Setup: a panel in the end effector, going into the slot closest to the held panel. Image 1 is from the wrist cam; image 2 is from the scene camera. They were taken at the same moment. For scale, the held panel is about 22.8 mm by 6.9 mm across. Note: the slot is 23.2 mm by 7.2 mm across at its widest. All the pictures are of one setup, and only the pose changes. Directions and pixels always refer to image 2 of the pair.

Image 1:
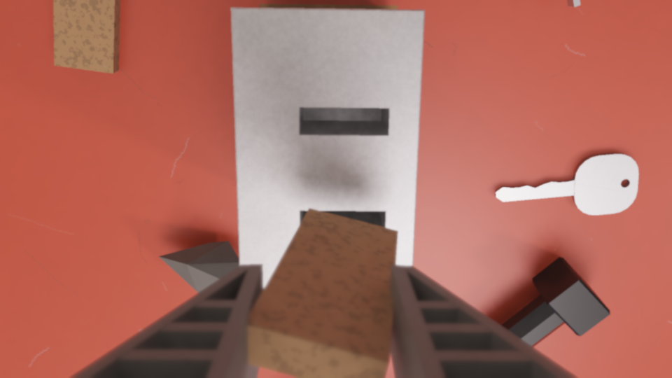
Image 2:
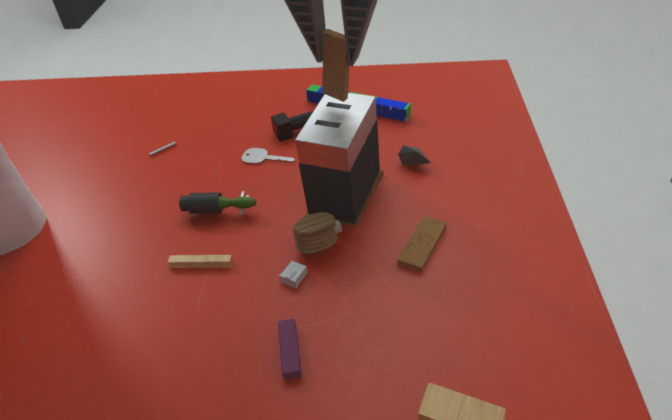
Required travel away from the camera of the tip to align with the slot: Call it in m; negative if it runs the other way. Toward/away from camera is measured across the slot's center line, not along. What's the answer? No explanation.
+0.0010

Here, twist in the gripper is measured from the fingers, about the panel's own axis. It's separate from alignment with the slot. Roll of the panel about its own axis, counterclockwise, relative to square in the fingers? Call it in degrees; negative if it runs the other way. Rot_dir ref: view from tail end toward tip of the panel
-12.2

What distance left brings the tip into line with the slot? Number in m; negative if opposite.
-0.0022

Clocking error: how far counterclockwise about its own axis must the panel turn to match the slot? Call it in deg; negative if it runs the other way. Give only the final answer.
+12.2
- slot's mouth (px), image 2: (338, 105)
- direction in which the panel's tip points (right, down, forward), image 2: [-0.02, 0.67, 0.74]

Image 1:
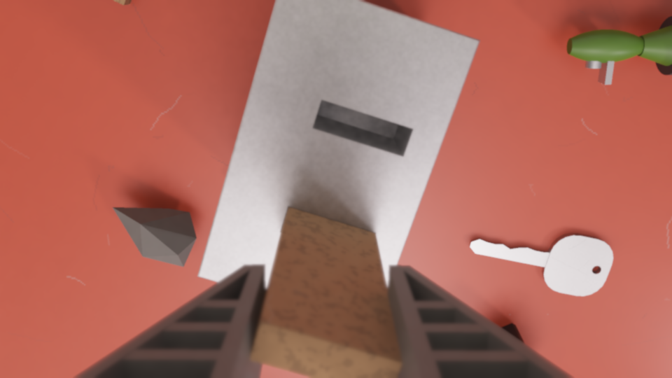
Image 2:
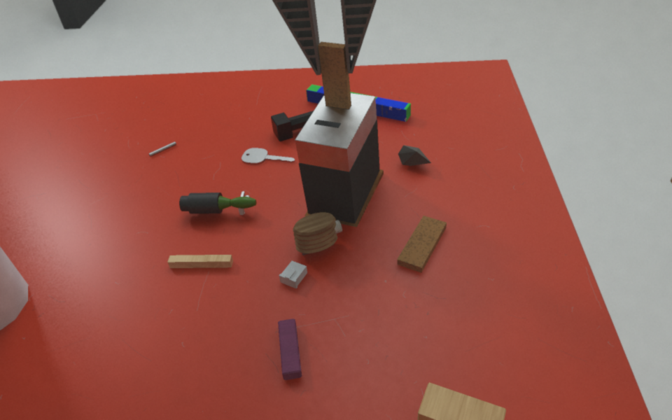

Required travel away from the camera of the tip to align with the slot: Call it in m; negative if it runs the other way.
+0.0001

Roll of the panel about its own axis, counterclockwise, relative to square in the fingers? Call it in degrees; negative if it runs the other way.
-17.2

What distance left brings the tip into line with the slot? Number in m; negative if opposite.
0.0000

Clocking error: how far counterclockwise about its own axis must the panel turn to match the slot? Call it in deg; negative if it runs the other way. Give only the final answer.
0.0
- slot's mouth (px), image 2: (338, 105)
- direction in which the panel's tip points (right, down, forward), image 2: [0.09, 0.70, 0.71]

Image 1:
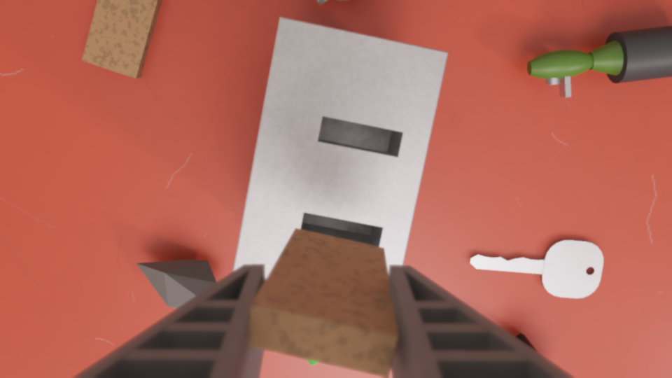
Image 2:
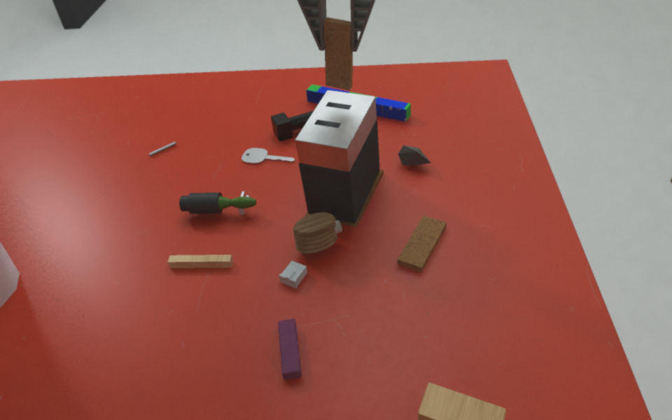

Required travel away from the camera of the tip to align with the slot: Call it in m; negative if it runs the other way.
-0.0004

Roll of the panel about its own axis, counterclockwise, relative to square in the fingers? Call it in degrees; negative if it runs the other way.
-11.8

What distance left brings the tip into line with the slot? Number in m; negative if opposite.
+0.0023

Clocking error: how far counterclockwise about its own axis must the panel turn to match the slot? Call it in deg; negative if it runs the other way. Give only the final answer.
+1.1
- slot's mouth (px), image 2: (338, 105)
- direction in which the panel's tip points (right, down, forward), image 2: [0.01, 0.70, 0.71]

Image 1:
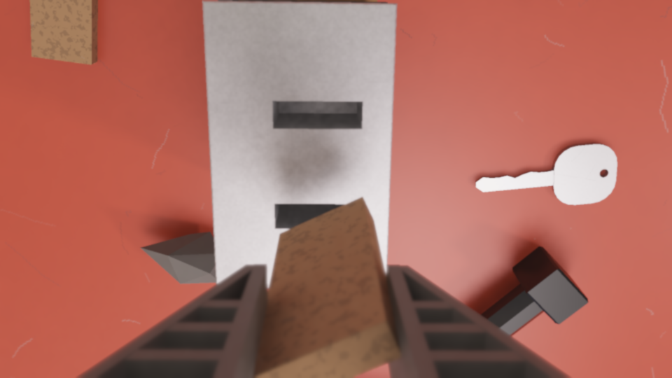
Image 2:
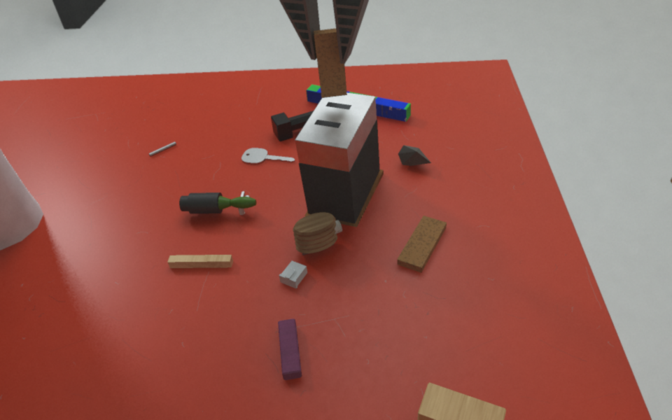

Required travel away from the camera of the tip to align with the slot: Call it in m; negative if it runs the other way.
+0.0007

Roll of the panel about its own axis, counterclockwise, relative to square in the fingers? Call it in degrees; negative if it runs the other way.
+25.7

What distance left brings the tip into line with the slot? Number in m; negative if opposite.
-0.0029

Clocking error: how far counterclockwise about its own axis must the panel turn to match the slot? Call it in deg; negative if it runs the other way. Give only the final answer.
-25.7
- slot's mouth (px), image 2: (338, 105)
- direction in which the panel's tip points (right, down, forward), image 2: [0.08, 0.71, 0.70]
